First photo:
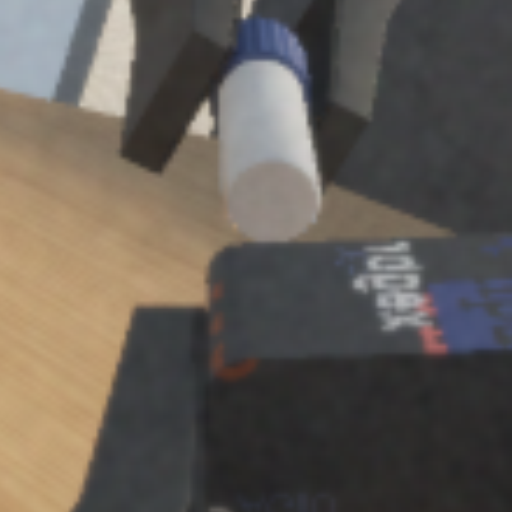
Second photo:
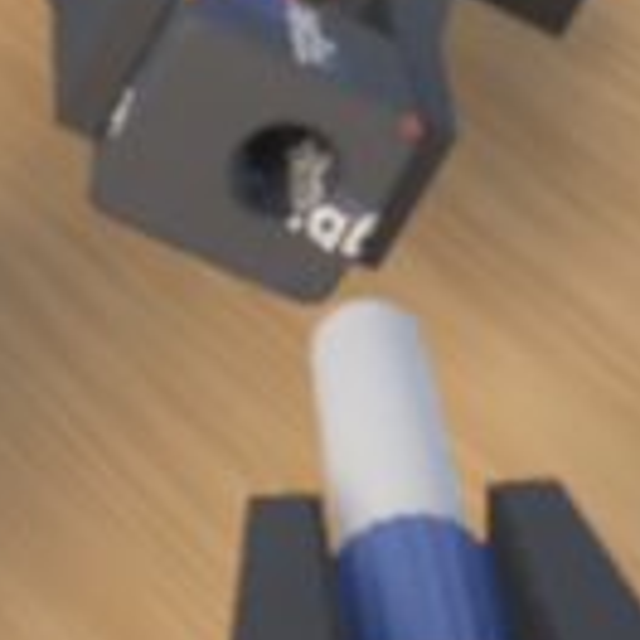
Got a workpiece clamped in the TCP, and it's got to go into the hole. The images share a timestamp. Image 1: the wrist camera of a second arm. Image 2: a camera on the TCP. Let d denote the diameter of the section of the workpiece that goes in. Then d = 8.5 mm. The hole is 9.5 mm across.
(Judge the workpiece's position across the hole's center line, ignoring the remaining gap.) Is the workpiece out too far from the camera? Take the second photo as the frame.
Yes
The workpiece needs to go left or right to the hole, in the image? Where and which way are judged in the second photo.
Left
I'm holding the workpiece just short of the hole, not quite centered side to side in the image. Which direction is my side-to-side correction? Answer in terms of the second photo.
Leftward.
